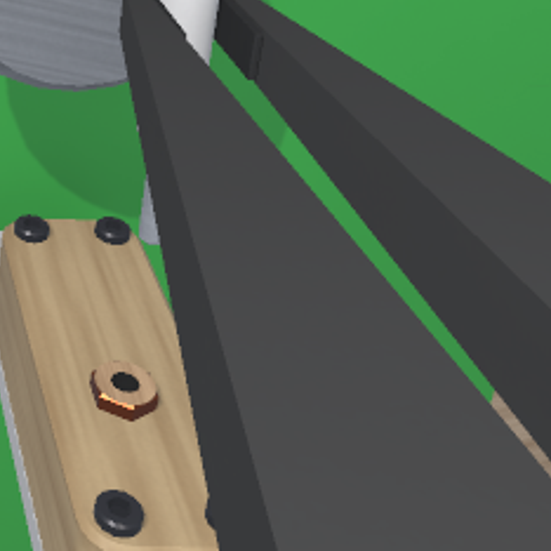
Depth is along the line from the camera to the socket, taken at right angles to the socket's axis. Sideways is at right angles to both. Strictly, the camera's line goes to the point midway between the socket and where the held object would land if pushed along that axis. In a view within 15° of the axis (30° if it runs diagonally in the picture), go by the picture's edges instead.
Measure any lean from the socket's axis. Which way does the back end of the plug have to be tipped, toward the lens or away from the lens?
Toward the lens
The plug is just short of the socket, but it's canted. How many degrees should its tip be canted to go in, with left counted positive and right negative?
+2.4°
